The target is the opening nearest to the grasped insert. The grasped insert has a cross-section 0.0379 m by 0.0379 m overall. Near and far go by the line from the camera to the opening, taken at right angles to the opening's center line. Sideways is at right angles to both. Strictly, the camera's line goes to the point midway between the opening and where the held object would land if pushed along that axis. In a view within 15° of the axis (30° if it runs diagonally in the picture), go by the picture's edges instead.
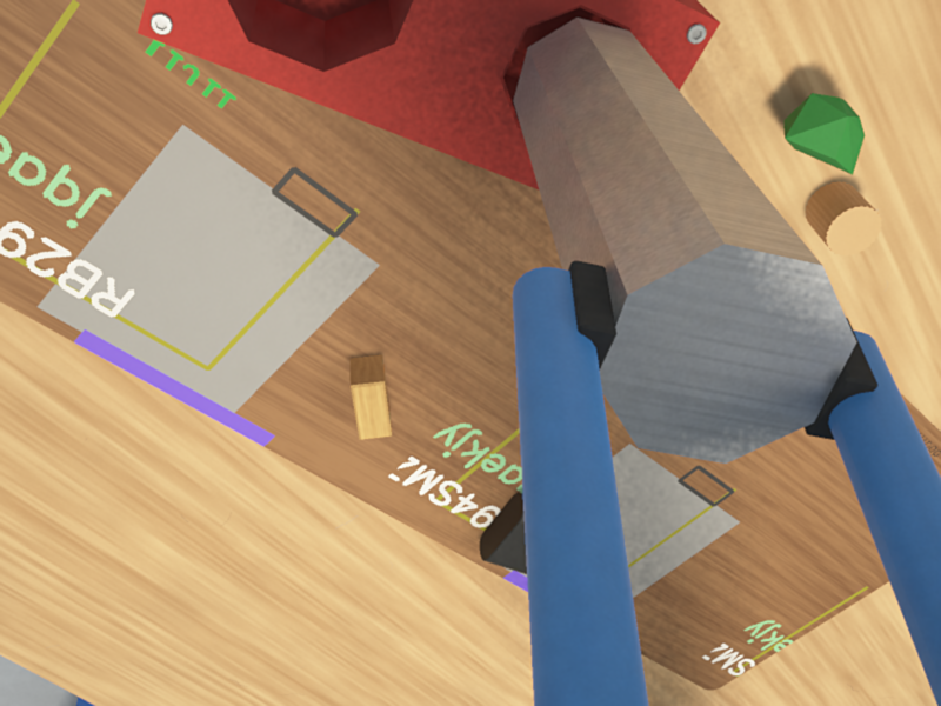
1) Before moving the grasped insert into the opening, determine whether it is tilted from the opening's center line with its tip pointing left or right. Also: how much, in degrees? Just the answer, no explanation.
0 degrees
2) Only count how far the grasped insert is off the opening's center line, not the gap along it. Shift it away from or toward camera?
Away
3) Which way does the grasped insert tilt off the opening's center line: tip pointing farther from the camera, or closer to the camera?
farther
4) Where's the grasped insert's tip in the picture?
(583, 89)
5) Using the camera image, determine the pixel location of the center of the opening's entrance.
(572, 79)
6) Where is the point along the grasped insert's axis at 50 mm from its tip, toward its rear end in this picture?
(613, 147)
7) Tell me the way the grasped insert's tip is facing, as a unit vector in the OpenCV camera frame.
[-0.05, -0.52, 0.85]
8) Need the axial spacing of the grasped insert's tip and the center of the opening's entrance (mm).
12 mm
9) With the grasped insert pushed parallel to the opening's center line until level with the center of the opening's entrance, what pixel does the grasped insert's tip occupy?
(574, 74)
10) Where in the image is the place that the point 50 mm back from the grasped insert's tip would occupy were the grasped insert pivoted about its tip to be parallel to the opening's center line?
(625, 165)
